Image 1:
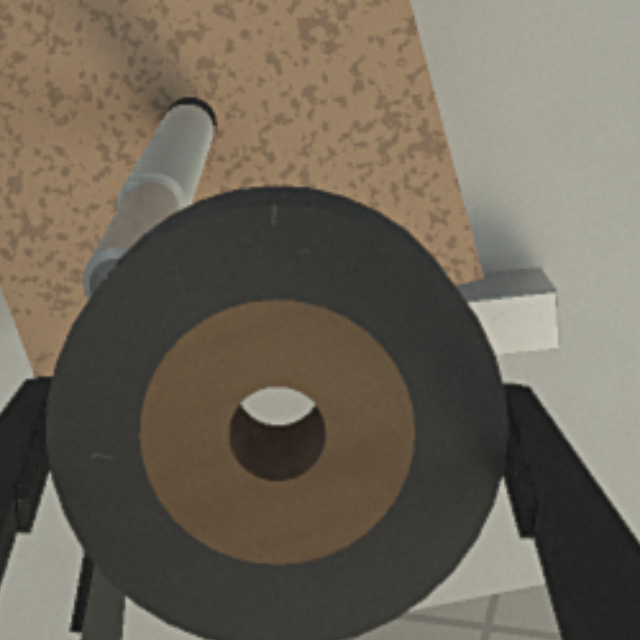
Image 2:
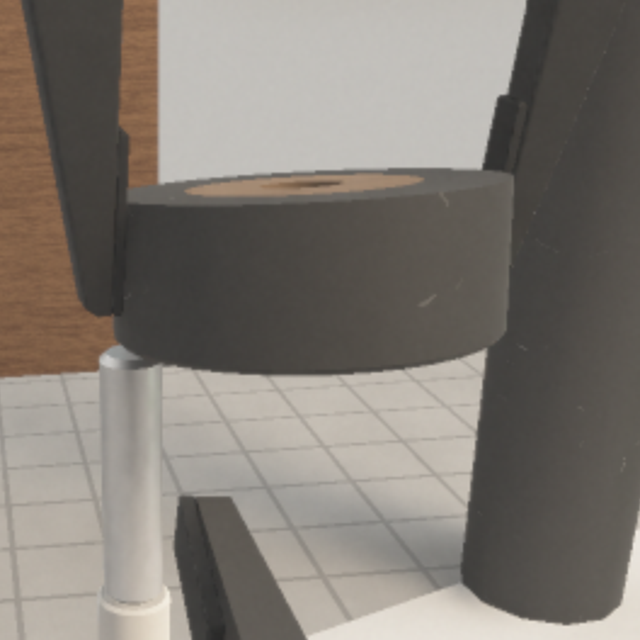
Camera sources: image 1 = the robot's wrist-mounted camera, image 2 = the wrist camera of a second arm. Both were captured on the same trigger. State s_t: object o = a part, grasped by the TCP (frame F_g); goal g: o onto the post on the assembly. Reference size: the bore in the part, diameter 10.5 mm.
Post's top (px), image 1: (117, 284)
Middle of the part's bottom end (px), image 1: (278, 384)
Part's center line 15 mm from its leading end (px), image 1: (277, 422)
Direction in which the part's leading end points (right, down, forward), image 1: [-0.01, -0.15, 0.99]
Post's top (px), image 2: (130, 351)
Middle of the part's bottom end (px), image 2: (301, 331)
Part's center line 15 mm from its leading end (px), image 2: (301, 216)
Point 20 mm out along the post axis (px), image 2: (129, 208)
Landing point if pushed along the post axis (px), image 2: (299, 361)
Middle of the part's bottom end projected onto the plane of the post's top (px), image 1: (278, 371)
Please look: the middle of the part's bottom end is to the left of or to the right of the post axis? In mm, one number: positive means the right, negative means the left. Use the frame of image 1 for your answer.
+22
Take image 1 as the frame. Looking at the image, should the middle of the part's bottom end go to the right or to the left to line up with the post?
Left
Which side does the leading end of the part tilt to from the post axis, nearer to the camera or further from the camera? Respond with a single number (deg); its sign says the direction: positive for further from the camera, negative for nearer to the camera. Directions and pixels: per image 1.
+6
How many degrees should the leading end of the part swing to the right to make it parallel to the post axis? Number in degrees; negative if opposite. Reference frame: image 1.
-1
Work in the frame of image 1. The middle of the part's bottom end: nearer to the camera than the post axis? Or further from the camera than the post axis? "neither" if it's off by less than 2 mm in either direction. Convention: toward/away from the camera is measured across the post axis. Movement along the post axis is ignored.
Further
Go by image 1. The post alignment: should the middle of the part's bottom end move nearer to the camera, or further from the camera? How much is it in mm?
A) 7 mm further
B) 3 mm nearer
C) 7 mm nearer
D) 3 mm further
C
